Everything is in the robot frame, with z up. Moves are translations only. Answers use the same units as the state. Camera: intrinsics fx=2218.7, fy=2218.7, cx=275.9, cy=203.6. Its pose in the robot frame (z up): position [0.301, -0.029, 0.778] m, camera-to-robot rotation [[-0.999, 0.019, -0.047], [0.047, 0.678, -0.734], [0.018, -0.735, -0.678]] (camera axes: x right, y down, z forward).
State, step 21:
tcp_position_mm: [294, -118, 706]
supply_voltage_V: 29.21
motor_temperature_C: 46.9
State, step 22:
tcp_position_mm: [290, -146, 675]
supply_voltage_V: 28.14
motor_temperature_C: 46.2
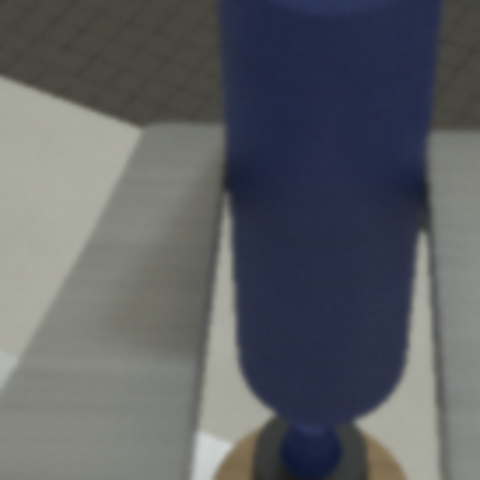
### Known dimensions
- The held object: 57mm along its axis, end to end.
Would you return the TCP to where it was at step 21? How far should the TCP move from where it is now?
[4, 28, 31]

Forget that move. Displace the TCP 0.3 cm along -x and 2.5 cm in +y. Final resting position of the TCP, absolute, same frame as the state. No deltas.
[287, -121, 675]

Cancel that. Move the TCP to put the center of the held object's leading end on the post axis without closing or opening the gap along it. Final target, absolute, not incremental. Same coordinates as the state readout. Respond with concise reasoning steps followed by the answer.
Now at [290, -146, 675]
Move by [1, 0, 0]
x: 290 + 1 = 291
y: -146 + 0 = -146
z: 675 + 0 = 675
So: [291, -146, 675]
